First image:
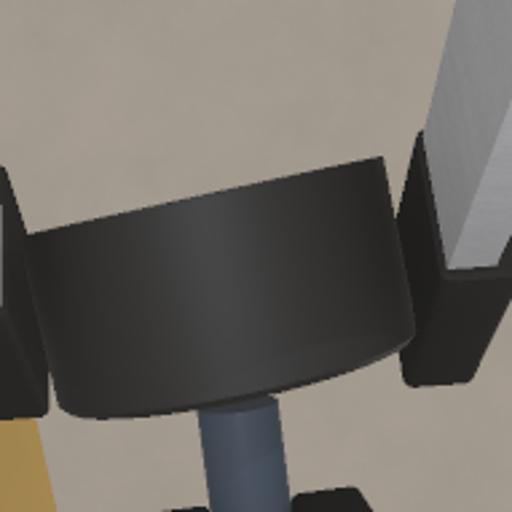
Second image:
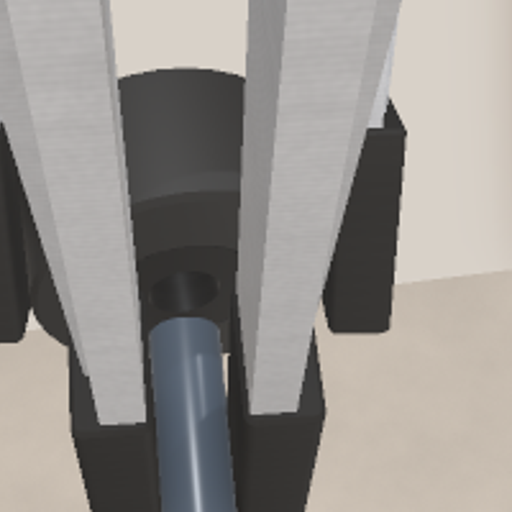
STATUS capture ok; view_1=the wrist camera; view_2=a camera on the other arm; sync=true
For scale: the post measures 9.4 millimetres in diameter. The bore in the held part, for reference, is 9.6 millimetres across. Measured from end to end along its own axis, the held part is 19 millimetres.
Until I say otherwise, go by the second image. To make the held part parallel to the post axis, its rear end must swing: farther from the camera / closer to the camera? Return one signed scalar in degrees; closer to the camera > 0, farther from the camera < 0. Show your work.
Leading end at [184, 292]
10 mm back along its center line: [172, 229]
If it were straight, that would be at [178, 229]
The difference has a component of 0.1 px farther from the camera
At about 4.33 px/mm, that's 0.1 / 4.33 = 0.0 mm
Its rear end leans asin(0.0 / 10) = 0° that way
Answer: 0
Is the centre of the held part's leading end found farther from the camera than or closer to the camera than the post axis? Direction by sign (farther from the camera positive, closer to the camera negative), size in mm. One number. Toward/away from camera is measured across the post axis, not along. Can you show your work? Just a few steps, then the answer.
The second image: leading end at [184, 292], post at [184, 335]
The first image: leading end at [236, 370], post at [237, 404]
Let g be the gap along the axis, d the offset away from the second image's camera, and s the offset to the right in the second image
s ≈ 0.4 mm
In the second image it looks 5.6 mm out along the axis: 0.87 g - 0.5 d = 5.6
In the first image it looks 3.8 mm out along the axis: 0.98 g + 0.19 d = 3.8
Solving: g = 4.5 mm, d = -3.3 mm
Answer: -3.3
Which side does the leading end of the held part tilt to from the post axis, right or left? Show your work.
Leading end at [184, 292]
10 mm back along its center line: [172, 229]
If it were straight, that would be at [178, 229]
The difference has a component of 6.1 px left
At about 7.41 px/mm, that's 6.1 / 7.41 = 0.8 mm
Its rear end leans asin(0.8 / 10) = 5° that way, so its leading end points right
Answer: Right
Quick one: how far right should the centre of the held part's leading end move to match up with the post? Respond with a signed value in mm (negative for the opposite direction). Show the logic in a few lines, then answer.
Leading end at [184, 292], post at [184, 335]
Gap along the axis ≈ 4.5 mm
Pushed straight on, it lands at [186, 322]
Its miss has a component of 3.2 px right
Scale that way ≈ 7.64 px/mm
Offset = 3.2 / 7.64 = 0.4 mm
Answer: -0.4
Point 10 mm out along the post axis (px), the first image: [226, 318]
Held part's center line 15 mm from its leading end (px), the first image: [208, 236]
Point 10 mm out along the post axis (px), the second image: [179, 271]
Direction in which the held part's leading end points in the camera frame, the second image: [0.15, 0.90, -0.42]
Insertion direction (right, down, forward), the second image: [0.07, 0.91, -0.42]
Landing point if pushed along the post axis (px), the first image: [241, 409]
